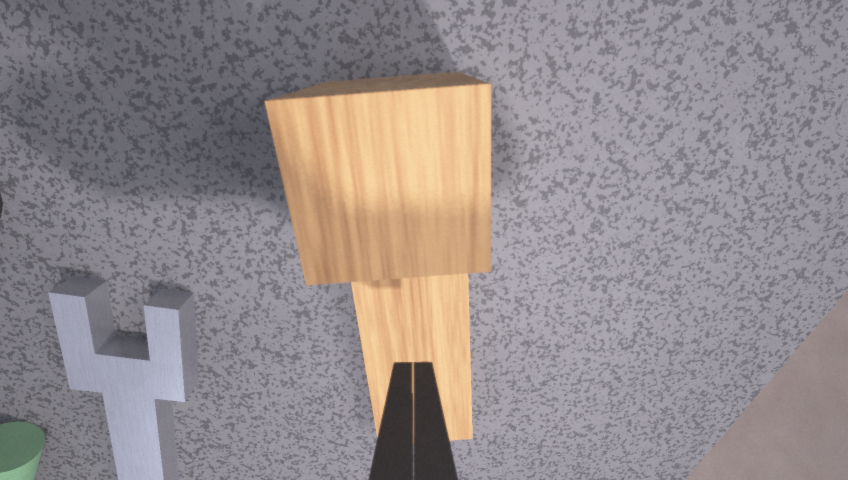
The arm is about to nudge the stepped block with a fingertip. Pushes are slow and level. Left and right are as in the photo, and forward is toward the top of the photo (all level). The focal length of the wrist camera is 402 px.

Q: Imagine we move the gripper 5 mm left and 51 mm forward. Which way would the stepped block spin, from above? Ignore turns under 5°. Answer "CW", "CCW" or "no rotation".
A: no rotation

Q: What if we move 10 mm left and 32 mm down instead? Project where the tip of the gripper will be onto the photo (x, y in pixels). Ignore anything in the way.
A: [388, 315]

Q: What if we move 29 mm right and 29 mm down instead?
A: [488, 319]

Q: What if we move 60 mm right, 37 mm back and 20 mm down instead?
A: [562, 406]
